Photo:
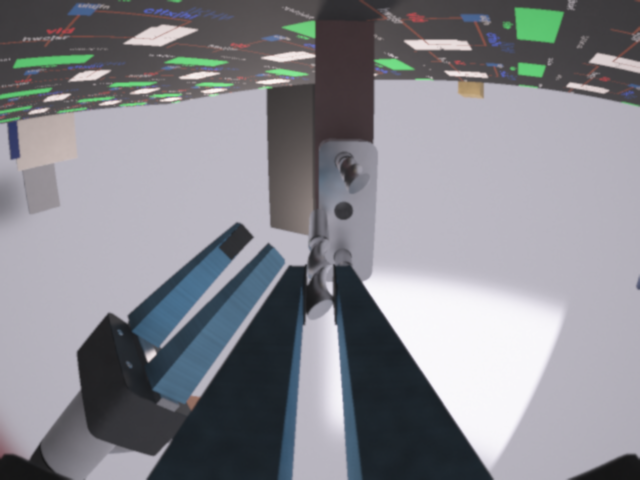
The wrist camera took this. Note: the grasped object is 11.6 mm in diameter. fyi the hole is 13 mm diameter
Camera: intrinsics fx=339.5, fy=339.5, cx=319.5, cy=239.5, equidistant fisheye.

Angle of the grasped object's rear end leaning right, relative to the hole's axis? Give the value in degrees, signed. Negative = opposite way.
0.0

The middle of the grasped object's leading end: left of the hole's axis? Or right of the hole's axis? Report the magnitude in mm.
left, 16.9 mm

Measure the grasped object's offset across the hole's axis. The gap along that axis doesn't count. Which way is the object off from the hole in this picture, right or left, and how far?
Left, 16.9 mm

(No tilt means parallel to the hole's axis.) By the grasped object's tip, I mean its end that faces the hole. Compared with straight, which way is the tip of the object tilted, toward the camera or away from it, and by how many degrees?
Toward the camera, 2.1°

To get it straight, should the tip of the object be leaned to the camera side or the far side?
Lean it 2.1° to the far side.

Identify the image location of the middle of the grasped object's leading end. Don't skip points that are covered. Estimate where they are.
[318, 216]

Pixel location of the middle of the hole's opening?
[343, 210]

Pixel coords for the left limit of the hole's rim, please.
[334, 212]

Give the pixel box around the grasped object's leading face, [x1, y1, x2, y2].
[311, 210, 325, 223]

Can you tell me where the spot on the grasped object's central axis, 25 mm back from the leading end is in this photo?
[318, 230]

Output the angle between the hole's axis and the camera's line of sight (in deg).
15.5°

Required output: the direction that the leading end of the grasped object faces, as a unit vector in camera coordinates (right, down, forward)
[-0.01, -0.37, 0.93]

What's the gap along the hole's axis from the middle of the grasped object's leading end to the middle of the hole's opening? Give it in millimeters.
Hard to tell from this far: probably 1 to 24 mm. A closer look would settle it.

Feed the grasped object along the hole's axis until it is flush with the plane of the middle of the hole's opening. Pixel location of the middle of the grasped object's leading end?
[318, 214]

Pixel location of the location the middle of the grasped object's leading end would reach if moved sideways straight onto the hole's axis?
[344, 213]

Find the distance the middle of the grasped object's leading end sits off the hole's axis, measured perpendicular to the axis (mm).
16.9 mm
